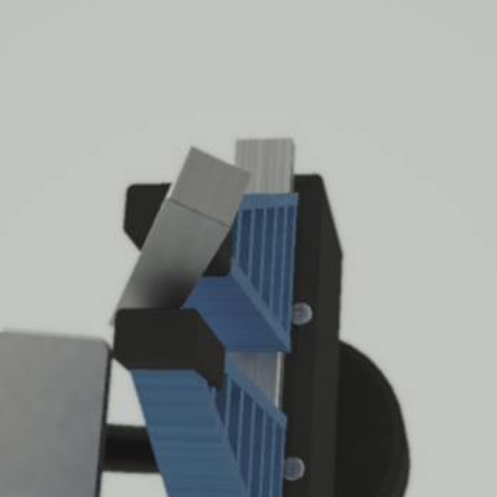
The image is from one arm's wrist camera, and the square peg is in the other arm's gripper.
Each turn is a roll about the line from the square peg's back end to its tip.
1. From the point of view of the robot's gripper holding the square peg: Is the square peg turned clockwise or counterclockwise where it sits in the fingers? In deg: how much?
18° counterclockwise

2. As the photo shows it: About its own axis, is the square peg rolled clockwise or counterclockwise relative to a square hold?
Clockwise

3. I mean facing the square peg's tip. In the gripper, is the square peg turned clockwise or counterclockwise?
Clockwise
